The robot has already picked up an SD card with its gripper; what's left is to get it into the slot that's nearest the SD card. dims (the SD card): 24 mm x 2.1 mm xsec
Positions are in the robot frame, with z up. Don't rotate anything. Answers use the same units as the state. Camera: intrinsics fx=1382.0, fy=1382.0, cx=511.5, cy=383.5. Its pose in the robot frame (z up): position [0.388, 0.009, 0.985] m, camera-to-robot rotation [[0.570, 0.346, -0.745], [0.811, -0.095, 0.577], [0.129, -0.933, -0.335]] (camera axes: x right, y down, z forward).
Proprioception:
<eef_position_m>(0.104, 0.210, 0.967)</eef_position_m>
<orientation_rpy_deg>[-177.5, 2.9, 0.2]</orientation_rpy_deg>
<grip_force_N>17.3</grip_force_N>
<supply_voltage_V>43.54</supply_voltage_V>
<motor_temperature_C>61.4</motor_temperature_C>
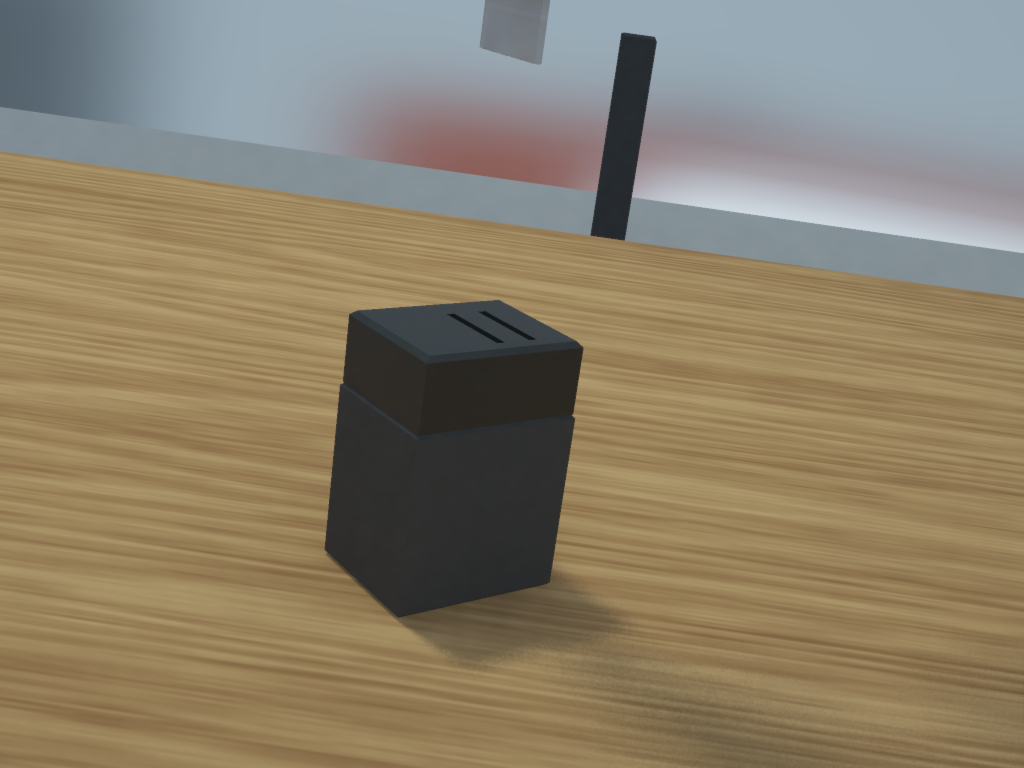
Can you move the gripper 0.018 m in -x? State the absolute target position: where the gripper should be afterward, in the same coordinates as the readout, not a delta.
(0.086, 0.210, 0.967)

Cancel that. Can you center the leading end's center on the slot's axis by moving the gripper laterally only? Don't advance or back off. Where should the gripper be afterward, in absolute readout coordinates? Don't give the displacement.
(0.104, 0.210, 0.967)
